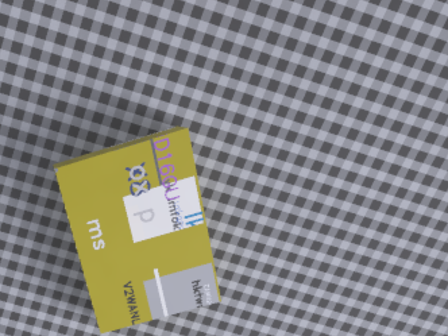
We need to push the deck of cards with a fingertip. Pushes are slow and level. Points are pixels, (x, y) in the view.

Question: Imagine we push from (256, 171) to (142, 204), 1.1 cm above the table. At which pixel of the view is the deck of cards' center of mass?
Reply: (137, 233)

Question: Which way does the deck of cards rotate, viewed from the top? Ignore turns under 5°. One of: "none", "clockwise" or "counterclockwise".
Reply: counterclockwise
